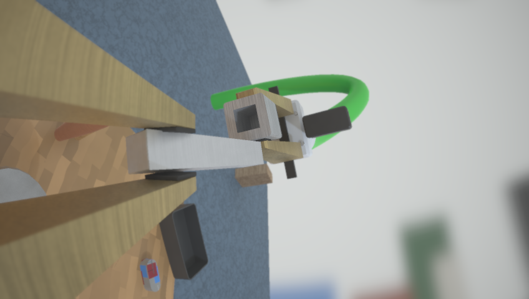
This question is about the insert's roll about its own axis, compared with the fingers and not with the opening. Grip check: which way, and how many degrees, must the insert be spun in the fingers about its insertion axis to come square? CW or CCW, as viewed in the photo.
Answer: CW 10°
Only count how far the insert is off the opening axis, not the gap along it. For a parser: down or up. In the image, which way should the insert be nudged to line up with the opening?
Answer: up
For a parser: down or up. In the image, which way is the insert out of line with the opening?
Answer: down
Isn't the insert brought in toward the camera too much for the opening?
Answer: Yes
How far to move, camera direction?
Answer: 8.6 mm away from the camera.
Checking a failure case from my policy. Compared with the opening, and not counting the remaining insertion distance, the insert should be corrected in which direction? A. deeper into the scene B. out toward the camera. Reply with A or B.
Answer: A
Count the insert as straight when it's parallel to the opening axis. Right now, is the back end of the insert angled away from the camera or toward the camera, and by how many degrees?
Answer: Away from the camera, 11 degrees
